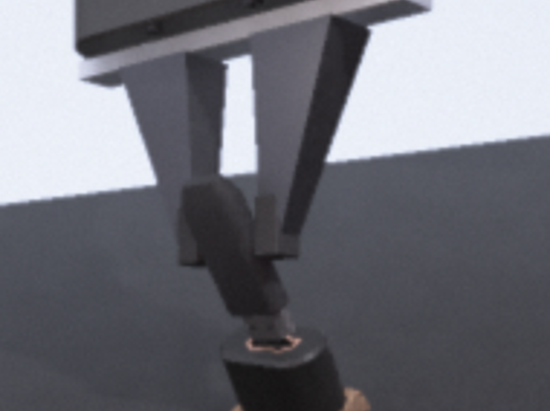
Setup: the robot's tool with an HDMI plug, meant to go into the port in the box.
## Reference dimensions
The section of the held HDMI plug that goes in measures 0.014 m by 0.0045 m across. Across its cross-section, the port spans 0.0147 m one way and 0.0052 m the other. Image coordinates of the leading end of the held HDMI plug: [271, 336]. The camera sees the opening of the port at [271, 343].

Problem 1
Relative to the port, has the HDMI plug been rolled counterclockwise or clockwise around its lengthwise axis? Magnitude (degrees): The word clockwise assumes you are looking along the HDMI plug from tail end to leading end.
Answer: 4 deg counterclockwise

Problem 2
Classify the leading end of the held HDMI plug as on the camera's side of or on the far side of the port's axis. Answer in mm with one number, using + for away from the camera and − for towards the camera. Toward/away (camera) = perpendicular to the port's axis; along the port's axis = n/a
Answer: -0.7

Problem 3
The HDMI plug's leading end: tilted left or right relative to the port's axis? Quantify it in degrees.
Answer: 4 deg right

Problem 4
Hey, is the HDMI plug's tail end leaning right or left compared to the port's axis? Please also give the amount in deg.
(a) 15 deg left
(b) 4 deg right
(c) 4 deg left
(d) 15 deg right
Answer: c

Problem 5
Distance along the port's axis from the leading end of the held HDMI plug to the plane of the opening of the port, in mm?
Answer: 2.4 mm

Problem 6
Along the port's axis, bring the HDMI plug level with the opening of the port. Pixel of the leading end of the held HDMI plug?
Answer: [274, 343]
